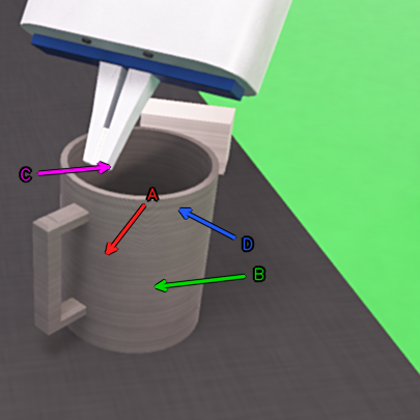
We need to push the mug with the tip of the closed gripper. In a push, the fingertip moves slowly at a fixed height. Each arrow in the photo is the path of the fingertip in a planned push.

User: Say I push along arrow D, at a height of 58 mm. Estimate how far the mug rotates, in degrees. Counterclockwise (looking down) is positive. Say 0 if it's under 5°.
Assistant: 25
